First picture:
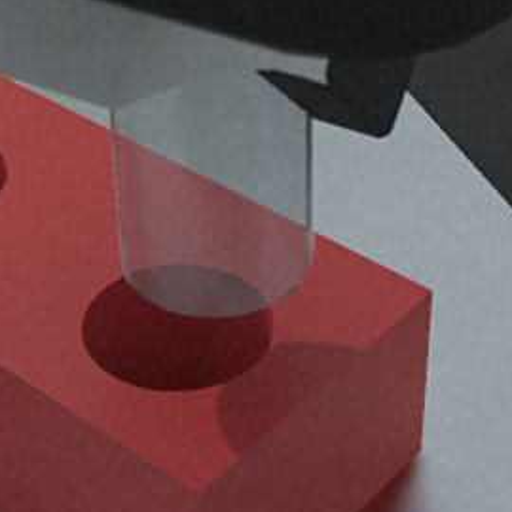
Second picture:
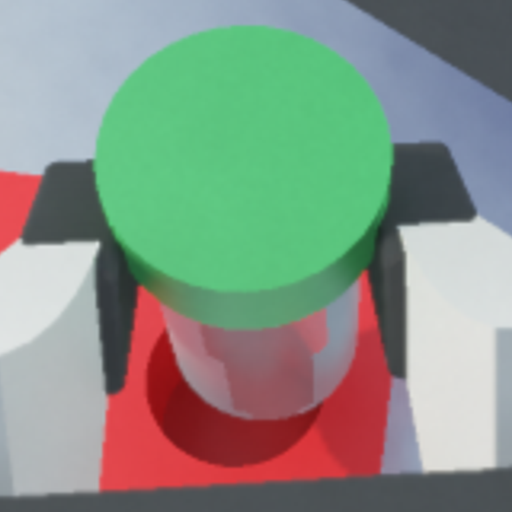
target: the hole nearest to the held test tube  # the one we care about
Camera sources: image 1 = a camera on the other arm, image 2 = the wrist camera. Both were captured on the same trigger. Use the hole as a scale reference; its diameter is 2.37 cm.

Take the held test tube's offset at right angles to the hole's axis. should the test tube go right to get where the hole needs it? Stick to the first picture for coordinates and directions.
no
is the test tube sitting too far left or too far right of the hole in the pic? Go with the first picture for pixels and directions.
too far right
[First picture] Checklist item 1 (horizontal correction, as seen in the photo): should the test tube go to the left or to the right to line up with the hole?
Left
